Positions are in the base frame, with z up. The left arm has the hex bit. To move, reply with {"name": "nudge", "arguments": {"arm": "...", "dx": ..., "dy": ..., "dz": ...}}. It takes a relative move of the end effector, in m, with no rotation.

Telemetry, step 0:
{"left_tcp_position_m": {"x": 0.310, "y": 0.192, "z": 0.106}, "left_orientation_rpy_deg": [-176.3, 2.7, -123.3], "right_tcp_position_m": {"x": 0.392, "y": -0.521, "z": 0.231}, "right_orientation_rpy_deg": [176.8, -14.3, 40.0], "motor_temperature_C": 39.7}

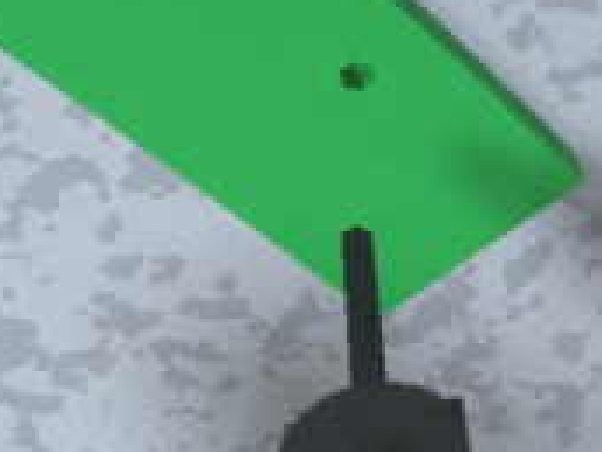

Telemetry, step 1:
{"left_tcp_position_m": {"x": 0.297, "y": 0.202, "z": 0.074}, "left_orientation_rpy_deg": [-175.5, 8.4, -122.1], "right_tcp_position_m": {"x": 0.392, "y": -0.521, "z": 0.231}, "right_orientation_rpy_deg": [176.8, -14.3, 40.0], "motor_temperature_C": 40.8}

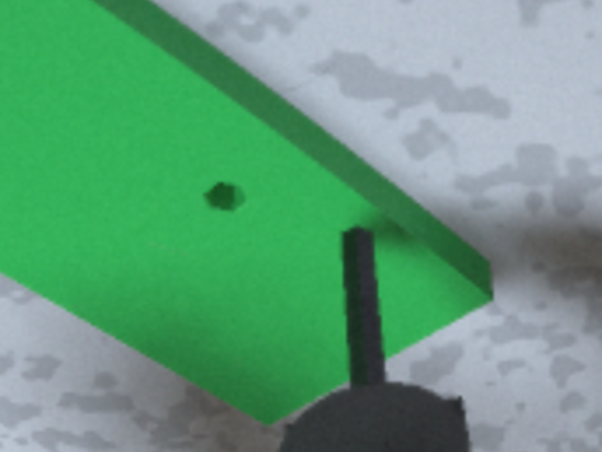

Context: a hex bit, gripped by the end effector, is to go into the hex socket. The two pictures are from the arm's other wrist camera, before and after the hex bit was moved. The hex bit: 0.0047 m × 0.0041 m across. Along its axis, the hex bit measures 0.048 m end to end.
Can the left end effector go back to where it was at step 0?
{"name": "nudge", "arguments": {"arm": "left", "dx": 0.013, "dy": -0.010, "dz": 0.032}}
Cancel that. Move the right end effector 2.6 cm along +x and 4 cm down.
{"name": "nudge", "arguments": {"arm": "right", "dx": 0.026, "dy": 0.000, "dz": -0.040}}
